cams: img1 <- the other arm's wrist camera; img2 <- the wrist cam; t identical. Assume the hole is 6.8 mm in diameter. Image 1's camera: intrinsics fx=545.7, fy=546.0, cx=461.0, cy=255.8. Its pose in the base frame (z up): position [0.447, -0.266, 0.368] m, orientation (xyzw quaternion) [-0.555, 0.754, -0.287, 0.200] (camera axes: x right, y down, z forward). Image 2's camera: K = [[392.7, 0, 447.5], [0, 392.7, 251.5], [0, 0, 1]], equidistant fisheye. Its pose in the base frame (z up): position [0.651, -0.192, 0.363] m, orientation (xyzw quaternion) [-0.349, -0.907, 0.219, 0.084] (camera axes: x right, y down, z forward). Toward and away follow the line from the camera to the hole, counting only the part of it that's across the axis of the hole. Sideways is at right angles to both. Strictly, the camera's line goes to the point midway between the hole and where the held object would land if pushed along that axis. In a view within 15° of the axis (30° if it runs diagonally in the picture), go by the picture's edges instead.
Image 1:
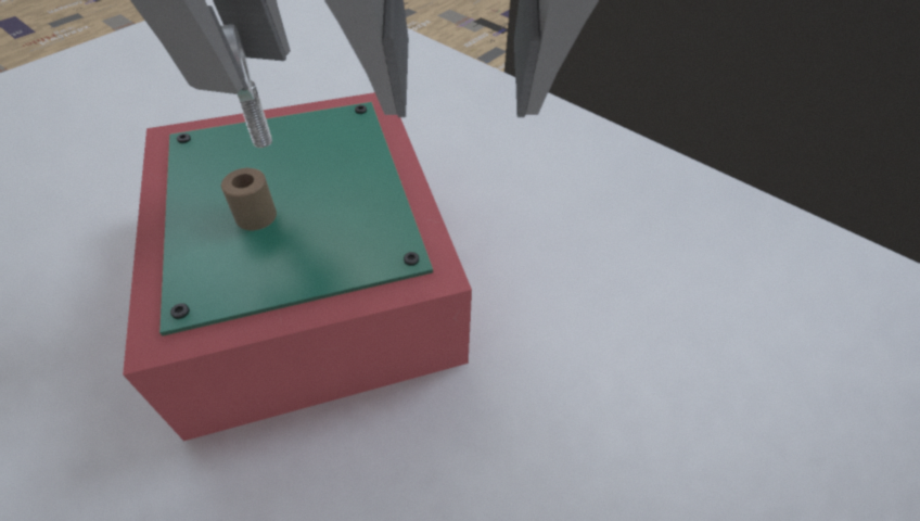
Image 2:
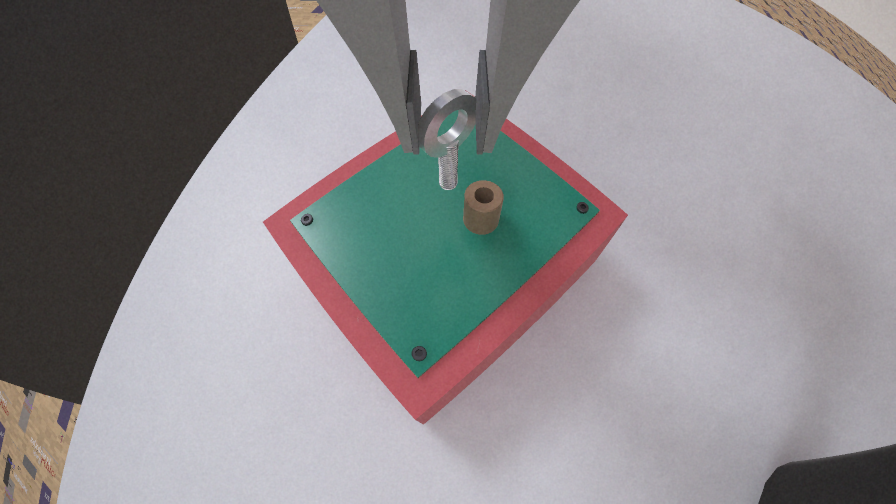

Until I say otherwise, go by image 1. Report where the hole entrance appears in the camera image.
(242, 180)

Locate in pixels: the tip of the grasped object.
(262, 142)

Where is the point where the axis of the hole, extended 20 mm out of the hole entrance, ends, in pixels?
(222, 127)

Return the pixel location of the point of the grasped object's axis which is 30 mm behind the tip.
(234, 53)

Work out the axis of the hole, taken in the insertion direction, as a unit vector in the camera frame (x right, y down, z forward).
[-0.02, 0.66, 0.75]

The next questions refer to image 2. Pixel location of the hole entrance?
(484, 195)

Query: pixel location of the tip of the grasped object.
(448, 183)

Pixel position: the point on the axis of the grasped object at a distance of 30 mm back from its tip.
(448, 115)

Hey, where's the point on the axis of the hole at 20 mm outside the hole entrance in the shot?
(489, 156)

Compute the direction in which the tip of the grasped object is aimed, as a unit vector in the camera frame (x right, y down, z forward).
[0.00, 0.46, 0.89]

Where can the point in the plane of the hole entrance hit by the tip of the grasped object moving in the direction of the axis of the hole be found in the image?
(448, 194)

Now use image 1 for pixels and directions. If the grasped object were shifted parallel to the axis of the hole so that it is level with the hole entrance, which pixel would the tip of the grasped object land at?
(267, 158)

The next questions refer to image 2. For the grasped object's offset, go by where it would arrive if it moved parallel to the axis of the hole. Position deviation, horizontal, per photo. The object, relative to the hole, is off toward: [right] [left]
Left

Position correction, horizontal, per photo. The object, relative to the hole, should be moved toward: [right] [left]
Right
